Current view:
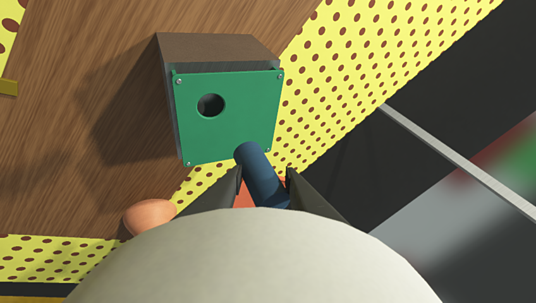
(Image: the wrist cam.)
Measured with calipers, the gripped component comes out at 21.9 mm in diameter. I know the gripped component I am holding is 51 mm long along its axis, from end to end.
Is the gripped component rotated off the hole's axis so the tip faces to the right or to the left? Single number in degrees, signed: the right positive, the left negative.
0.0
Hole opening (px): (211, 106)
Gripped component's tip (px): (247, 152)
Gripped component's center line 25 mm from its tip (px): (259, 175)
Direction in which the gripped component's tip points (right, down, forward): [-0.39, -0.63, 0.67]
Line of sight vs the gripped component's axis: 45.6 deg
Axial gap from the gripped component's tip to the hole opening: 77.1 mm
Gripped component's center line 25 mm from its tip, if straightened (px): (259, 175)
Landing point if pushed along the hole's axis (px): (220, 102)
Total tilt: 0.0 deg
